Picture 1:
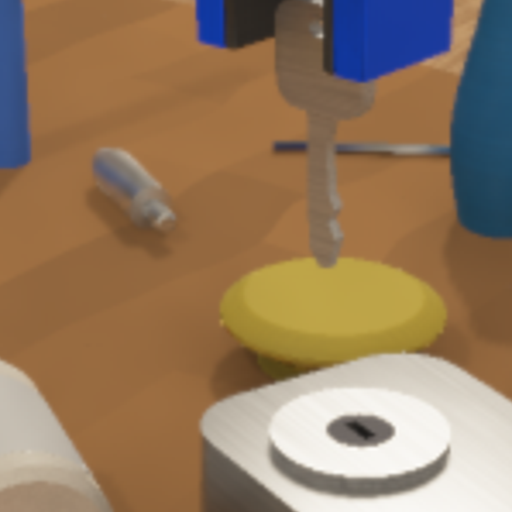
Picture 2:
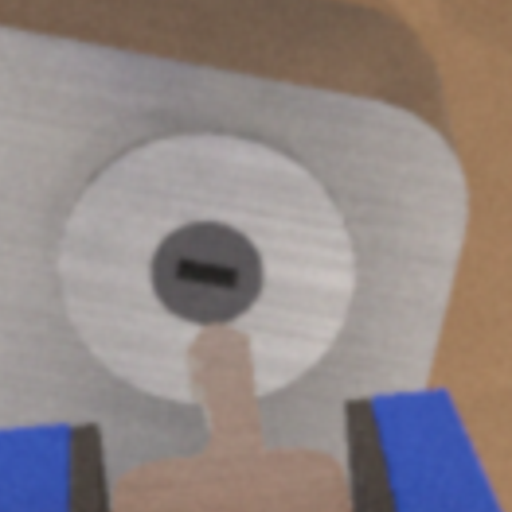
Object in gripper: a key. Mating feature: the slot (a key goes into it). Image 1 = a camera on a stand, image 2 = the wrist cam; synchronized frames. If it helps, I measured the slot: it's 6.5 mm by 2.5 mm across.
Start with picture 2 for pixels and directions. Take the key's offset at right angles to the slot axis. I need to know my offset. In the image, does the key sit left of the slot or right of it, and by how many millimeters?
Right of it, 1 mm

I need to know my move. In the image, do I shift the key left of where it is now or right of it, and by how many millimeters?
Left of it, 1 mm

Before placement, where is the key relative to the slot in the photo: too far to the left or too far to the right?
It's too far to the right.

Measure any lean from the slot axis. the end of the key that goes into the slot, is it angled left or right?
left

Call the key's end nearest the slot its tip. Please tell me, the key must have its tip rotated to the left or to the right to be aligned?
To the right.

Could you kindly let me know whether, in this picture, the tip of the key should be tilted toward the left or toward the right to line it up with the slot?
The tip should be tilted toward the right.

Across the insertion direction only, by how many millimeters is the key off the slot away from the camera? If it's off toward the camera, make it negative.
-8 mm

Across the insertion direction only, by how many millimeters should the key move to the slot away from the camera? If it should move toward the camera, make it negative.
+8 mm

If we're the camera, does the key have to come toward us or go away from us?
away from us

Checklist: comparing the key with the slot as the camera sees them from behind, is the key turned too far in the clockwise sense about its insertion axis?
No

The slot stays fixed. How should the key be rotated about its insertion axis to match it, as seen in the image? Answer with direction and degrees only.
clockwise 15 degrees
